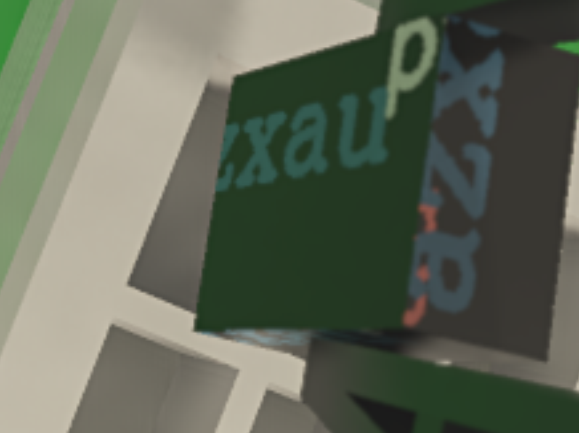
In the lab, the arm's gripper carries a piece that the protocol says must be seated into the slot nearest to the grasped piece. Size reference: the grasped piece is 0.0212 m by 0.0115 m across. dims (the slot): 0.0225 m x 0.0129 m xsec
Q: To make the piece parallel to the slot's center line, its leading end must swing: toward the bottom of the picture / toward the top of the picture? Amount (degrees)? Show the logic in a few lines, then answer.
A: Leading end at (273, 218)
20 mm back along its center line: (430, 196)
If it were straight, that would be at (386, 221)
The difference has a component of 24.7 px toward the top of the picture
At about 14.38 px/mm, that's 24.7 / 14.38 = 1.7 mm
Its tail end leans asin(1.7 / 20) = 5° that way, so its leading end points toward the bottom of the picture
So: 5° up

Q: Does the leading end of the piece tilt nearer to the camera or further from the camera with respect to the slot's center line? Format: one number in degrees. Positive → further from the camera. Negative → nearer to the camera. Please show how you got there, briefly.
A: If it were straight, the piece would be seen about 23° from end-on
It's seen about 33° from end-on
Its tail end leans 33 - 23 = 10° further from the camera, so its leading end points nearer to the camera
So: -10

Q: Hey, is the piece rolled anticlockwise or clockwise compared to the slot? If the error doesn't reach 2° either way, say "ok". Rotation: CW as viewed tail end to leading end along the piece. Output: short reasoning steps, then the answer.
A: Across its leading end, its midline runs from (254, 346) to (292, 93)
Matched to the slot, that would run from (234, 339) to (310, 100)
So it's rolled about 10° anticlockwise
So: Anticlockwise

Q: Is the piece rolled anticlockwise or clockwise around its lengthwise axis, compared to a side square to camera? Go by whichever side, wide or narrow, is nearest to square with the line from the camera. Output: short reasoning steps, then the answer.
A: Across its leading end, its midline runs from (254, 346) to (292, 93)
Square to the camera, that would run from (292, 347) to (254, 90)
So it's rolled about 20° clockwise
So: Clockwise

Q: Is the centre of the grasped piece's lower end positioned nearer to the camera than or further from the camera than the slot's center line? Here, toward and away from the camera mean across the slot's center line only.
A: Nearer

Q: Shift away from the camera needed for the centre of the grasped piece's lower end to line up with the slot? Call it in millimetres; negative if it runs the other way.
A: +2.2
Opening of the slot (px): (235, 196)
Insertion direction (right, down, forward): [-0.18, 0.00, 0.98]
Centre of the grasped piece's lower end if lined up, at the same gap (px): (298, 195)
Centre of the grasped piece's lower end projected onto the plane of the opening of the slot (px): (212, 216)
